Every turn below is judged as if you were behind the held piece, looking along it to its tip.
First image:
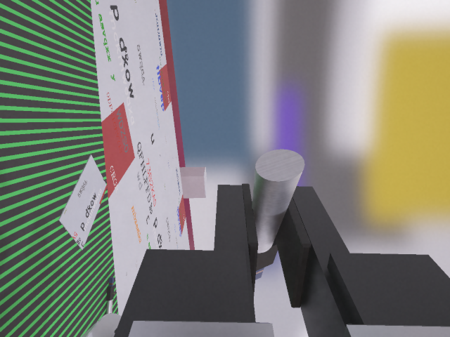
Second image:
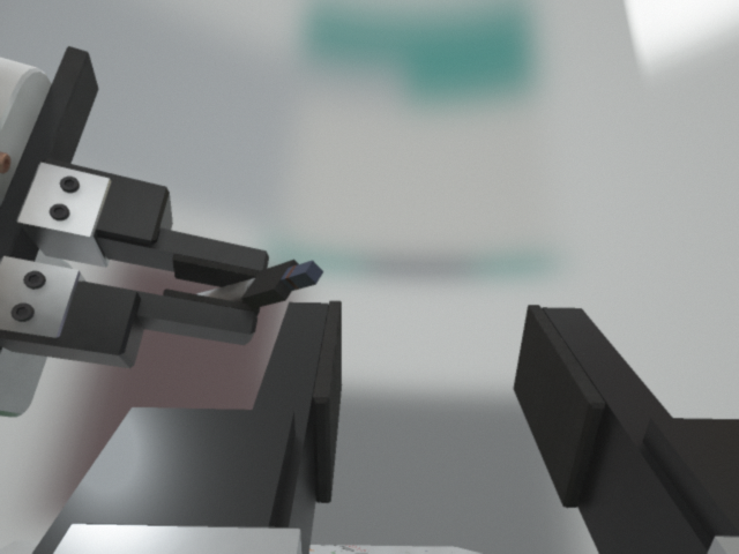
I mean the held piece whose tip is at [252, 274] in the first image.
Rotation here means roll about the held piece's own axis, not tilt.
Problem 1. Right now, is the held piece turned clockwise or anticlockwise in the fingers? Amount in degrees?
Anticlockwise, 24.5°
